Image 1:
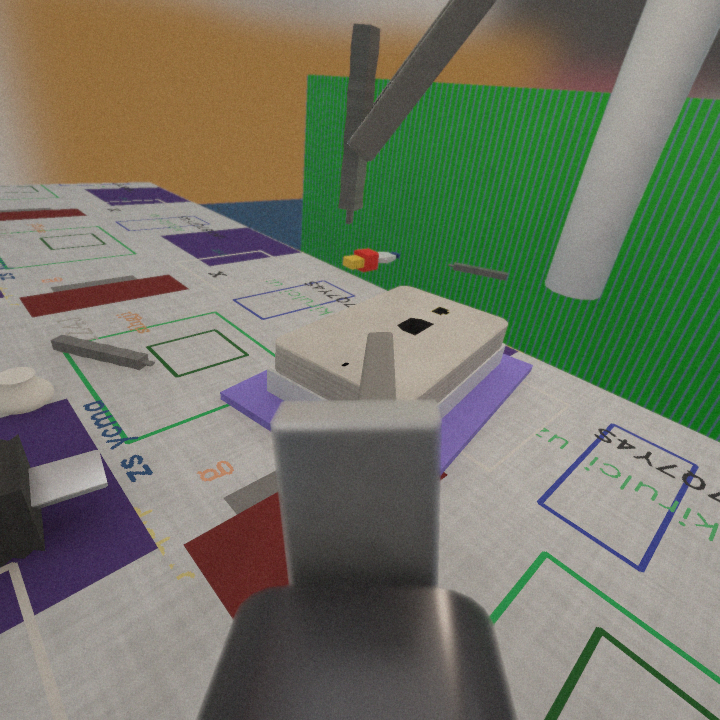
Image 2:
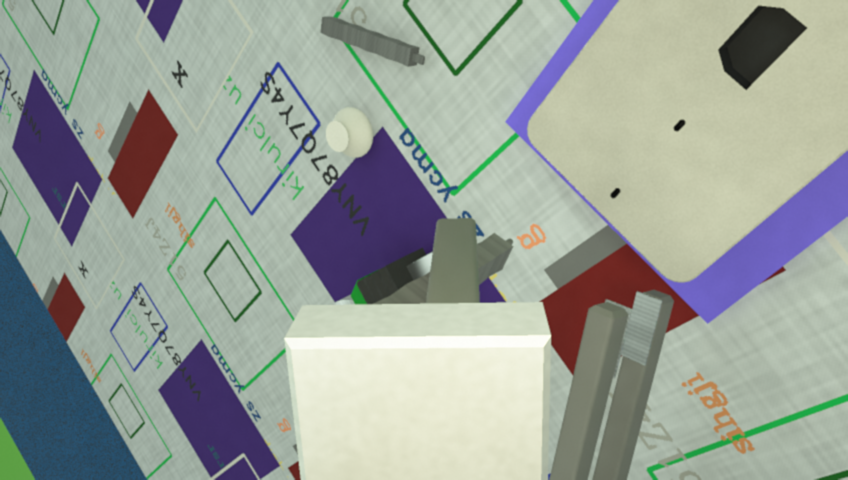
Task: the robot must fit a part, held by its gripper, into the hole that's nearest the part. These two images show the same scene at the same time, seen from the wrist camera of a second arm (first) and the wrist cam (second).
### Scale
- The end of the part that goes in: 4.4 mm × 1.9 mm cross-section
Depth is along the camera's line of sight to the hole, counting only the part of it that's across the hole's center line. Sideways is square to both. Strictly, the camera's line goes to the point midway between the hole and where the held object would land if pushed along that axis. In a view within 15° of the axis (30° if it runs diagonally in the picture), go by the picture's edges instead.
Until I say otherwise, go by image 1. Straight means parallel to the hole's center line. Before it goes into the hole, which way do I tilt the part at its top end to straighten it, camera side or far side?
Far side

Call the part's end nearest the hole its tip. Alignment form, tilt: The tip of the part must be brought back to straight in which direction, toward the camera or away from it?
The tip must be brought back 2° toward the camera.

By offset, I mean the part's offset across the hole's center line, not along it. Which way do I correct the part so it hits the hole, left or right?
right
